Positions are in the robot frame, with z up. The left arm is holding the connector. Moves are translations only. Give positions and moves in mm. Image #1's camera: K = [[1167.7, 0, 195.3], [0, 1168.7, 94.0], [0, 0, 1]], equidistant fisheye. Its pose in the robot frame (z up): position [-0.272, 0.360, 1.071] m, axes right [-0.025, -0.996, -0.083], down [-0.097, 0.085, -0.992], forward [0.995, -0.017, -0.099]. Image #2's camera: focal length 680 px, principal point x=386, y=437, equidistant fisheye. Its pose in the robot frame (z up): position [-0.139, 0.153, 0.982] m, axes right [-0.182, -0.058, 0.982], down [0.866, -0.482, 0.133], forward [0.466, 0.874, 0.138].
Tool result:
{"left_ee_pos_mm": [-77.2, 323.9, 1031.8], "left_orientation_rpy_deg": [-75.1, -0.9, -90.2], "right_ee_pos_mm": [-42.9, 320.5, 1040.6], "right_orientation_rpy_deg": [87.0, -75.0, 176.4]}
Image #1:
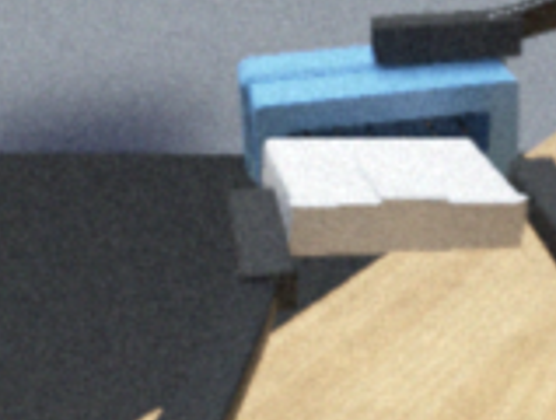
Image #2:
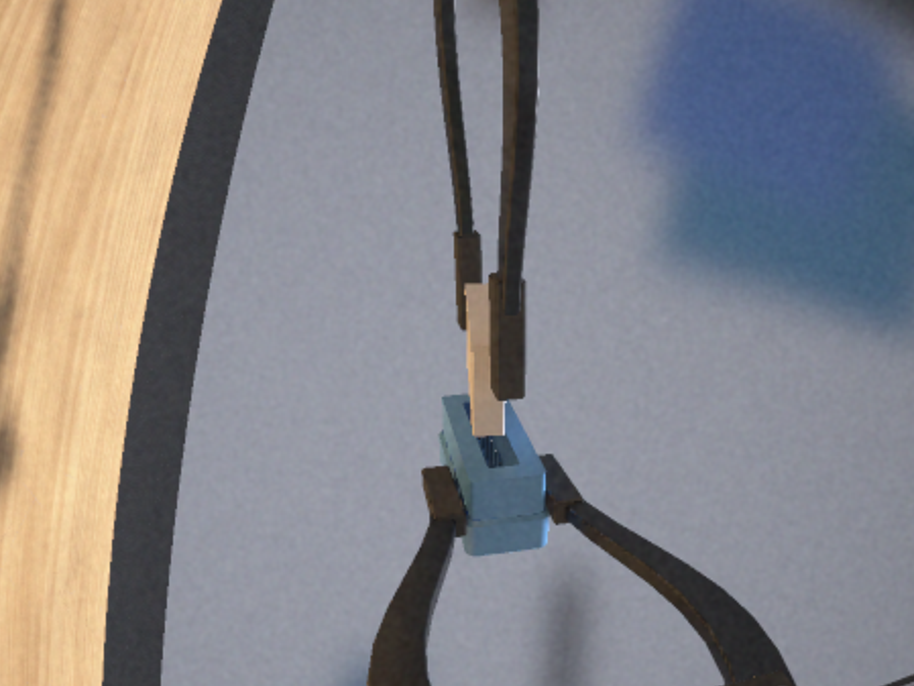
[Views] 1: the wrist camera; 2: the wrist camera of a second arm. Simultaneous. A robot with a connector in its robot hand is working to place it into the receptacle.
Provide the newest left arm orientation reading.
[-75.1, -0.9, -90.2]
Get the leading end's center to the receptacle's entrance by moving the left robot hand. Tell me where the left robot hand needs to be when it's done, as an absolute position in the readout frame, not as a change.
[-70.0, 318.0, 1033.8]
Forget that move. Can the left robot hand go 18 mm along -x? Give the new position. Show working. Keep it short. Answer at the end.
Now at [-77.2, 323.9, 1031.8]
Move by [-18.0, 0.0, 0.0]
x: -77.2 - 18.0 = -95.2
y: 323.9 + 0.0 = 323.9
z: 1031.8 + 0.0 = 1031.8
=> [-95.2, 323.9, 1031.8]
